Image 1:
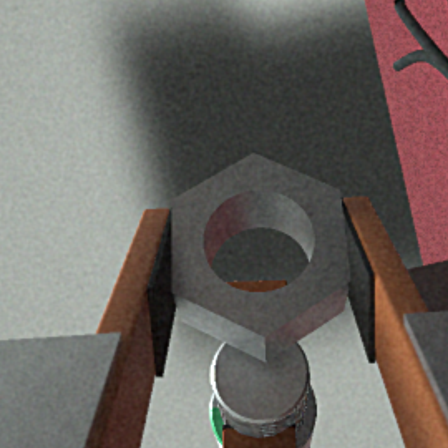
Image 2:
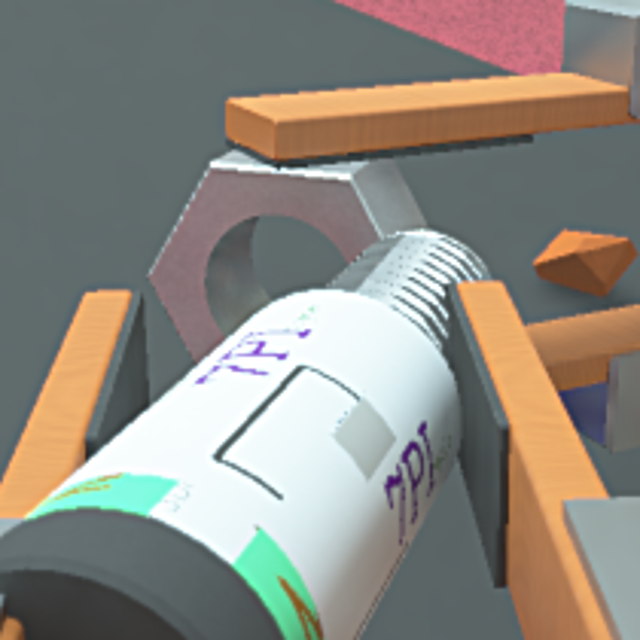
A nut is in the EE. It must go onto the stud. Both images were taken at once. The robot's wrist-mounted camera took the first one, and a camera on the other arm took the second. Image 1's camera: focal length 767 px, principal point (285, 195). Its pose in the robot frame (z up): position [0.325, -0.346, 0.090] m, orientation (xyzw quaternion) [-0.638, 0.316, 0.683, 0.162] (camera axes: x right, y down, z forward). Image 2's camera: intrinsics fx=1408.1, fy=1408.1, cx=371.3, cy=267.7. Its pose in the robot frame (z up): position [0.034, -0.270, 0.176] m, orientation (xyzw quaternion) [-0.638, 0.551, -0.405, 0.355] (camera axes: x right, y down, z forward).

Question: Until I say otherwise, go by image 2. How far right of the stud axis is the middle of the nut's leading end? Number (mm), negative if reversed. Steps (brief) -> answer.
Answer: Leading end at (279, 292), stud at (423, 305)
Gap along the axis ≈ 2.4 mm
Pushed straight on, it lands at (272, 297)
Its miss has a component of 151.6 px left
Scale that way ≈ 7.73 px/mm
Offset = 151.6 / 7.73 = 19.6 mm
Final answer: -19.6
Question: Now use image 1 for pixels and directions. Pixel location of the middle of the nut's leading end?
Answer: (260, 273)
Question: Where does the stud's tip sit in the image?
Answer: (260, 372)
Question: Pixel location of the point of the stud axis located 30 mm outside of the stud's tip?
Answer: (256, 325)
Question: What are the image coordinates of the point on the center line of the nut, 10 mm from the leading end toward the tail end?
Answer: (259, 254)
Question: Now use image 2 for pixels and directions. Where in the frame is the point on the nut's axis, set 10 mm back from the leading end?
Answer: (304, 270)
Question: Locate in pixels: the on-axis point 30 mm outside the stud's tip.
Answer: (475, 241)
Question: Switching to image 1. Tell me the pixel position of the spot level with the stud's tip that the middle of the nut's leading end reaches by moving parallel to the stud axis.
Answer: (260, 277)
